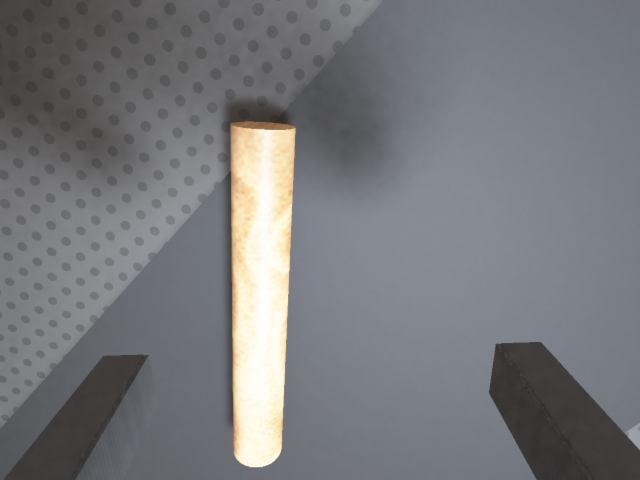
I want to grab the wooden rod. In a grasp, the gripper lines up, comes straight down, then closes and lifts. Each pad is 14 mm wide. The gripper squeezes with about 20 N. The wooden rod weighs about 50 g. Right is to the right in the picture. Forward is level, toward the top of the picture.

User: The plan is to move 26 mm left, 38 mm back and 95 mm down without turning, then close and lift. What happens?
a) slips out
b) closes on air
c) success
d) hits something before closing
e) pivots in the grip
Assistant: c

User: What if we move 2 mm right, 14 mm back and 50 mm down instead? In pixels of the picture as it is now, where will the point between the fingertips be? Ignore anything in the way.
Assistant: (326, 313)

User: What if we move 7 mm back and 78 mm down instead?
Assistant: (319, 263)

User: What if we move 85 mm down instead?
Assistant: (319, 241)

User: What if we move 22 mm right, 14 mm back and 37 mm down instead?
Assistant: (387, 334)

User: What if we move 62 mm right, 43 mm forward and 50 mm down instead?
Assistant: (520, 151)

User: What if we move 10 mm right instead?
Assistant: (366, 373)

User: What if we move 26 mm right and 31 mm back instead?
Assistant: (422, 470)
